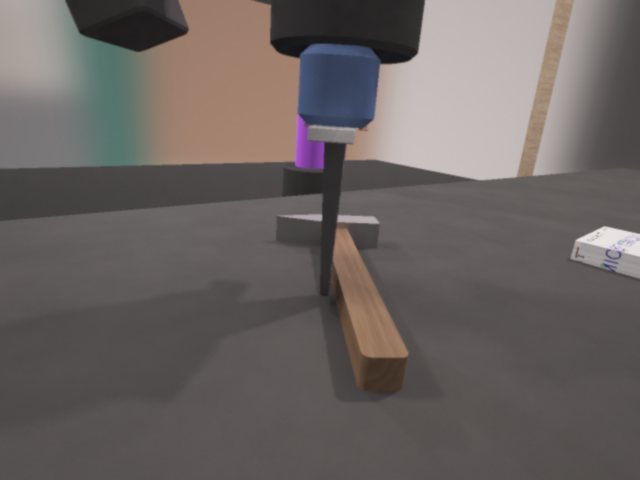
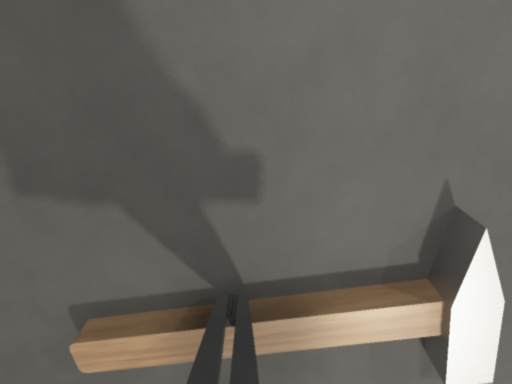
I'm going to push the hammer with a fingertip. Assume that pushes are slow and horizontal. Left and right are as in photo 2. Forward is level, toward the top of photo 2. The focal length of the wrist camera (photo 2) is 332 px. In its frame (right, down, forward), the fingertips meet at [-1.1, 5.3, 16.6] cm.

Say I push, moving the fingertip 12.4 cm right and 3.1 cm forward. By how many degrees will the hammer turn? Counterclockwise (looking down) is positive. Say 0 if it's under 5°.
-33

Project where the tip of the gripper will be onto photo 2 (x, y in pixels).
[500, 245]

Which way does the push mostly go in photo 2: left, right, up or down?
right

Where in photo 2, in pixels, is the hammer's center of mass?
[434, 314]

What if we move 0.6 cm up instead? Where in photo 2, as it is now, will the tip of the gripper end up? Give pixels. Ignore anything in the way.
[232, 305]
